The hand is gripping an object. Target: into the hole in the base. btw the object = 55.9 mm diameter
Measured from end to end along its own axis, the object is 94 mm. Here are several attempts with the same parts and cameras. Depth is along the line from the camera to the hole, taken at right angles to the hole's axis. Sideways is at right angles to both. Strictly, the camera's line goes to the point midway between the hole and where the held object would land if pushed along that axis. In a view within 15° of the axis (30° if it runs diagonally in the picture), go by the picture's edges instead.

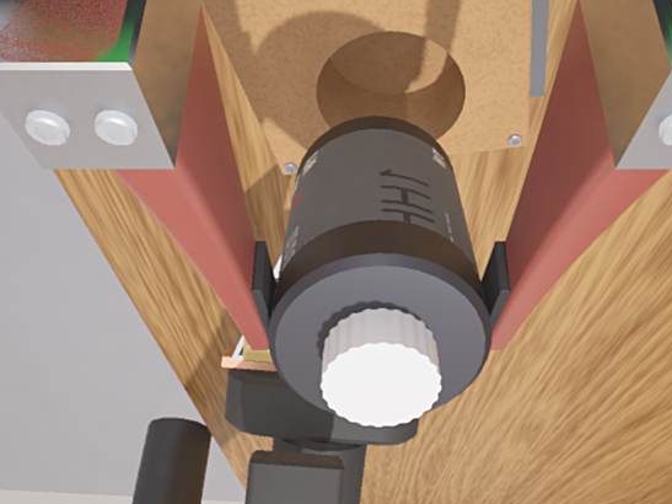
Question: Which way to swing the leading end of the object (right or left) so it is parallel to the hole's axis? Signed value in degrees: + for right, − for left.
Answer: 2

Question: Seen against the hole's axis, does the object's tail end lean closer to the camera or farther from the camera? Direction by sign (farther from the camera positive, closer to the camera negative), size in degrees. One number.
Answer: -21

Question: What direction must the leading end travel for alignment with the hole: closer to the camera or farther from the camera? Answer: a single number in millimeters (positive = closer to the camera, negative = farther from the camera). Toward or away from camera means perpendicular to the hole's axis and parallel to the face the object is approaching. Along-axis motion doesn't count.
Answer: 0
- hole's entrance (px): (390, 98)
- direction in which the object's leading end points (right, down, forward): [0.00, -0.65, 0.76]

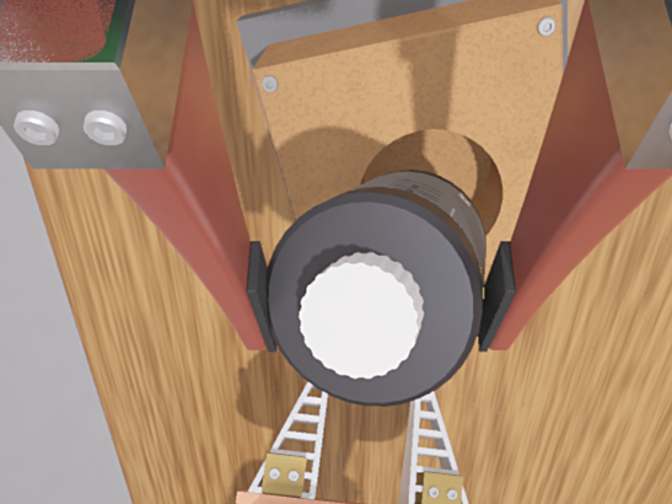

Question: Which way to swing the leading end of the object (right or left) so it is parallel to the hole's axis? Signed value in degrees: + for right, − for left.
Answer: -7

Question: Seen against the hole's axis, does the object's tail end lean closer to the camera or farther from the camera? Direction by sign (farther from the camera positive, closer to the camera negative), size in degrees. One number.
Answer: -19

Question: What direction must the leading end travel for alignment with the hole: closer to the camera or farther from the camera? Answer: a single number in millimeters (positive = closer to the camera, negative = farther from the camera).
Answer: 5
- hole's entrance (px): (430, 200)
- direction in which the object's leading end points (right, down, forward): [0.20, -0.31, 0.93]

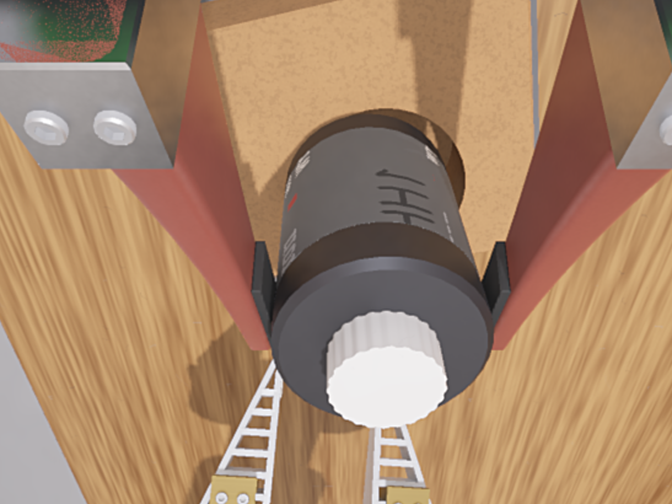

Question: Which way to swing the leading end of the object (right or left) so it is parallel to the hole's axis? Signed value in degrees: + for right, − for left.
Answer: 2

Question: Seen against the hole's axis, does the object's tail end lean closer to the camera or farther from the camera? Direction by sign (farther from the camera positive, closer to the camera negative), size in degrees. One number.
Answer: 1

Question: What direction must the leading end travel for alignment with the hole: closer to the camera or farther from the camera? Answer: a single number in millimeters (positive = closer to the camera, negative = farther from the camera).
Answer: -1
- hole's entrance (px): (383, 189)
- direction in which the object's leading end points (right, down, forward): [-0.05, -0.66, 0.75]

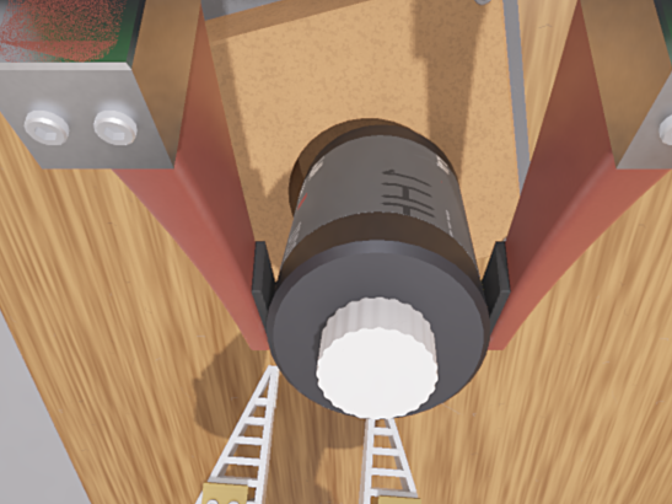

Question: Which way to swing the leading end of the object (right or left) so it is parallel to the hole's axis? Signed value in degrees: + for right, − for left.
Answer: -1

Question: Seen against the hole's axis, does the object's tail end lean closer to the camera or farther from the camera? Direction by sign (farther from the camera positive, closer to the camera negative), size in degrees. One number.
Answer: -2

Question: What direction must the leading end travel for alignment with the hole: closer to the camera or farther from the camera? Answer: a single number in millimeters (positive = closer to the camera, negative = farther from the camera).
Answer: 1
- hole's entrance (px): (368, 198)
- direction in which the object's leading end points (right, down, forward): [0.03, -0.60, 0.80]

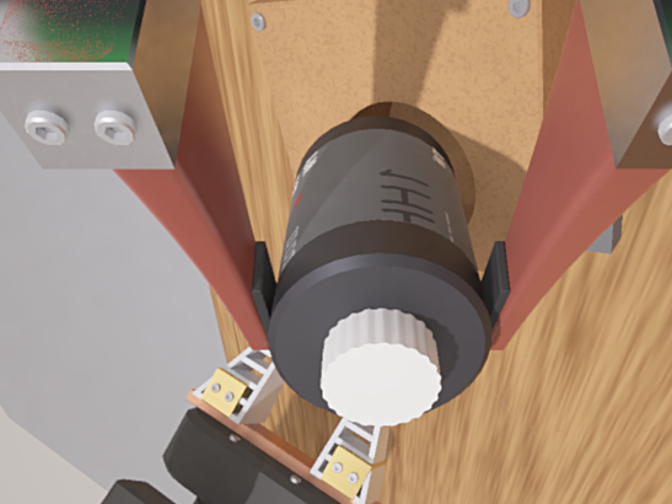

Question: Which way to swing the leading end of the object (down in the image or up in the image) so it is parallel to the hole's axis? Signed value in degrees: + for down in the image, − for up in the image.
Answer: 22

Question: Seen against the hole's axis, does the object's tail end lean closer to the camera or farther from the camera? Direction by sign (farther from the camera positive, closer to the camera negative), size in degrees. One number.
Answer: -26

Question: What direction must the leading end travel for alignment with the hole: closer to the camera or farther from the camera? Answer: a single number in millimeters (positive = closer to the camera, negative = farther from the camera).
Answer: 0
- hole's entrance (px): (403, 180)
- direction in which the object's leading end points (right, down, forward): [0.00, -0.65, 0.76]

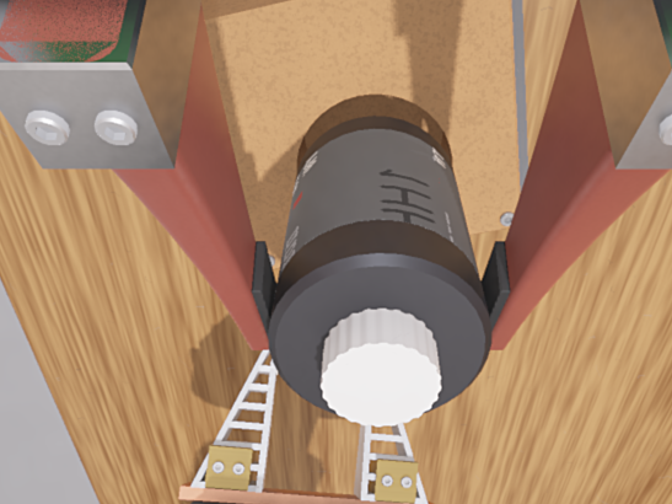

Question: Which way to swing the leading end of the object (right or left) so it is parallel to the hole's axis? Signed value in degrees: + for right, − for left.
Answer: 0

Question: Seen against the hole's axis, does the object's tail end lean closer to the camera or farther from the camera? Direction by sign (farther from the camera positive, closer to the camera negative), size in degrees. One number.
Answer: 0

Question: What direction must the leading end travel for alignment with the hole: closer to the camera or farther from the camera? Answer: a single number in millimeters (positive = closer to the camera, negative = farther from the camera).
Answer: 0
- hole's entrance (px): (374, 172)
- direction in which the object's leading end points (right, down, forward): [0.00, -0.65, 0.76]

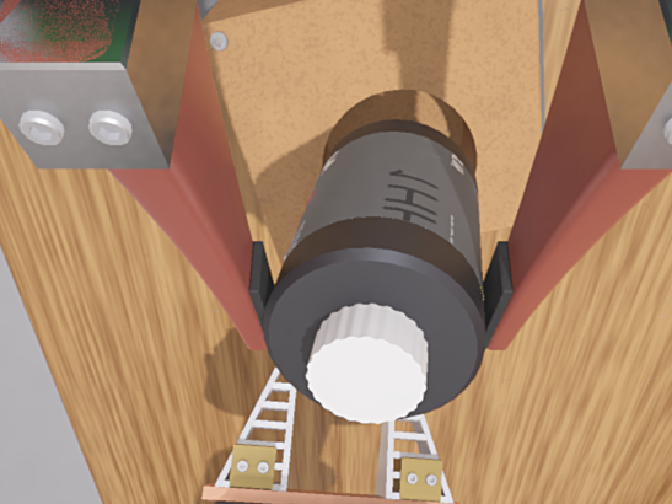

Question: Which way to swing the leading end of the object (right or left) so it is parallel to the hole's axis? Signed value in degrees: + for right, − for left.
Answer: -8

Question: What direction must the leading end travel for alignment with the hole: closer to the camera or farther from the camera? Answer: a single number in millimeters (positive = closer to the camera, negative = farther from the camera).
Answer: 2
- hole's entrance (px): (399, 168)
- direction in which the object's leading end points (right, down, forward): [0.12, -0.63, 0.77]

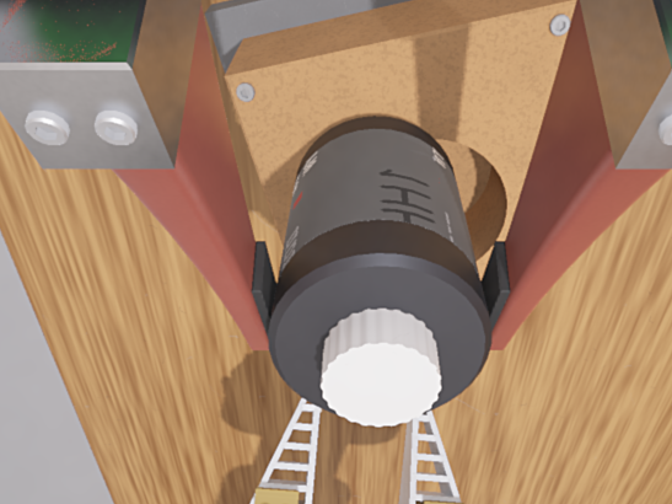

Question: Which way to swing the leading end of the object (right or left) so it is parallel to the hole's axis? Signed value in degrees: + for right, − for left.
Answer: 0

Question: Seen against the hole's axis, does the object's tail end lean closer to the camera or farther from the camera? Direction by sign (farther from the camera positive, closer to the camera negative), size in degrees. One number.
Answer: 0

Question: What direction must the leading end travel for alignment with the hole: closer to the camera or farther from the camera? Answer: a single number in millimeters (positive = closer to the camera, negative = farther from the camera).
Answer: -13
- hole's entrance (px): (427, 215)
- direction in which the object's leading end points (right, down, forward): [0.00, -0.65, 0.76]
